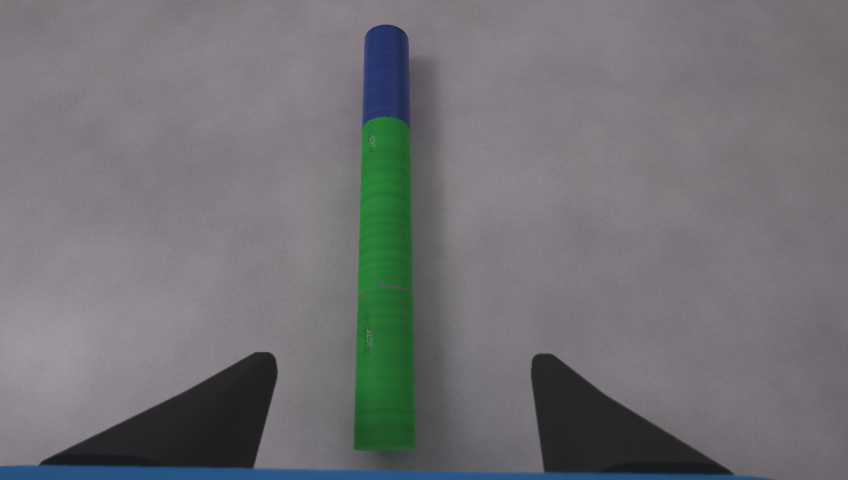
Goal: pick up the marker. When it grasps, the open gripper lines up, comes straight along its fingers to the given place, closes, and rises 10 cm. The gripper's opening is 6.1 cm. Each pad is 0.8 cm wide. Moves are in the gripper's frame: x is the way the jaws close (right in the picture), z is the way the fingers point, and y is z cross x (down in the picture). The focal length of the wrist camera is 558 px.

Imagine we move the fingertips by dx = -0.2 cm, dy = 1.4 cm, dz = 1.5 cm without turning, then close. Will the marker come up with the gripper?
Yes.

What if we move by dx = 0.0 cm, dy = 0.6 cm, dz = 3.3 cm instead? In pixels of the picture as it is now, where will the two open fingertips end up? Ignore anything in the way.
(309, 311) and (514, 312)

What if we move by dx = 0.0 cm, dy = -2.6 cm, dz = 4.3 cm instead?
(305, 198) and (515, 198)
